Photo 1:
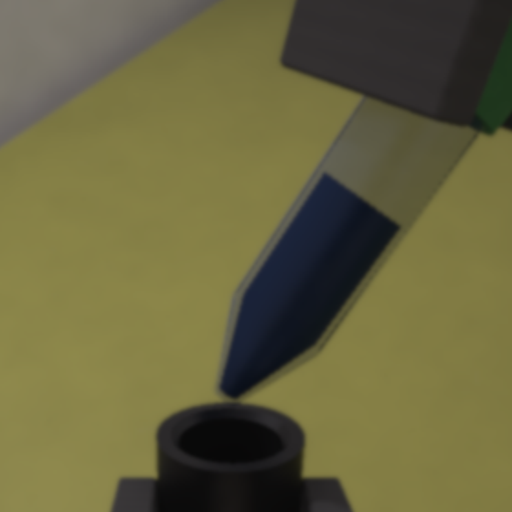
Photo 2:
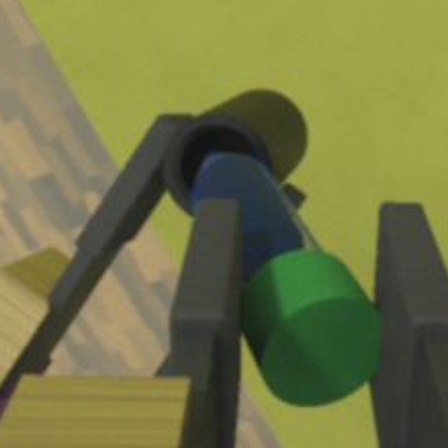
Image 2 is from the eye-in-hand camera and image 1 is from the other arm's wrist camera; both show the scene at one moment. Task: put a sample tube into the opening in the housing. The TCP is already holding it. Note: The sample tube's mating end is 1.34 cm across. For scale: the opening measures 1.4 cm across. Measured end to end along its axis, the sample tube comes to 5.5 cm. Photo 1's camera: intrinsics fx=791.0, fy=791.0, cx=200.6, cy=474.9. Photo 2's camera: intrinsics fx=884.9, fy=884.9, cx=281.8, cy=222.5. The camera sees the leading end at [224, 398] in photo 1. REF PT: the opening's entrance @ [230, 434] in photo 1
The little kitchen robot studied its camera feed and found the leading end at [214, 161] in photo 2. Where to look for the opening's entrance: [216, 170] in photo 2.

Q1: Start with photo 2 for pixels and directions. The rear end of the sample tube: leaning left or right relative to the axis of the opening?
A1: Right
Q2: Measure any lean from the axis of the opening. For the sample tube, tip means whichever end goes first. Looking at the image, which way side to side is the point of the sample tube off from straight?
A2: Left
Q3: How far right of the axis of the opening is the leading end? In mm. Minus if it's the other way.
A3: 1
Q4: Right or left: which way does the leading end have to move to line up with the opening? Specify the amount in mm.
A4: Left, 1 mm
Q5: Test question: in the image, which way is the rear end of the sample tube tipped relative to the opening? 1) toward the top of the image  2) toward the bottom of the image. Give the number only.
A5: 2
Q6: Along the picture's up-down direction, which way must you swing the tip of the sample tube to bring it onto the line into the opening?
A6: Downward
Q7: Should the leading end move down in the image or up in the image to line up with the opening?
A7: Down
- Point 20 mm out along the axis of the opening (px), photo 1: [234, 288]
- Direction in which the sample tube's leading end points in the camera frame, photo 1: [-0.54, 0.75, 0.38]
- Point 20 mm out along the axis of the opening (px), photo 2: [182, 196]
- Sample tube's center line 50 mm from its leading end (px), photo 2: [313, 332]
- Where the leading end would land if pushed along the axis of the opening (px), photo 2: [220, 156]
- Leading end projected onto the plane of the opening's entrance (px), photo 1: [224, 425]
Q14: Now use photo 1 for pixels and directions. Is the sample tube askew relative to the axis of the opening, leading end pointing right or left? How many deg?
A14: Left, 32°
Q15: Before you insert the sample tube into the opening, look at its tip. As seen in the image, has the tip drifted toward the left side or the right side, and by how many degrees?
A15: The left side, 32 degrees
